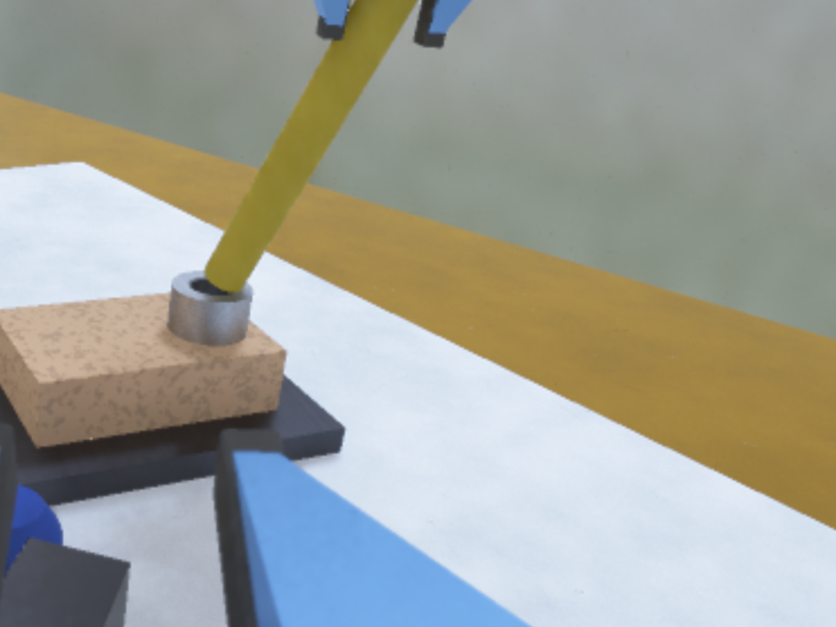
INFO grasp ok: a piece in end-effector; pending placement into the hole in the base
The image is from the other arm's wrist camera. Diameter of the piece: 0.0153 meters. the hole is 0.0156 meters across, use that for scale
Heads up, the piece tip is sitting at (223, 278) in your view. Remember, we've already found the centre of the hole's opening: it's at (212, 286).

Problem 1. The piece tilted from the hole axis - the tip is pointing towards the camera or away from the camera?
Away
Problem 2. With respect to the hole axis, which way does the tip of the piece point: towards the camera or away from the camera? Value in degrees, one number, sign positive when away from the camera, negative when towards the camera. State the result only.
+10
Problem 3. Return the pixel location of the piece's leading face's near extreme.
(220, 289)
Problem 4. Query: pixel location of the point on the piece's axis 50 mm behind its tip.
(294, 156)
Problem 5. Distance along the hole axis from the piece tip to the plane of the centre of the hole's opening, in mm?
3.0 mm
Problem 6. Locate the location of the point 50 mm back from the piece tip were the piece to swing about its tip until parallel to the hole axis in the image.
(243, 134)
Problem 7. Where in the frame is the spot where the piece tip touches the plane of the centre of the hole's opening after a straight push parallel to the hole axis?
(222, 286)
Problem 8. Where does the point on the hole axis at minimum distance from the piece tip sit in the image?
(213, 278)
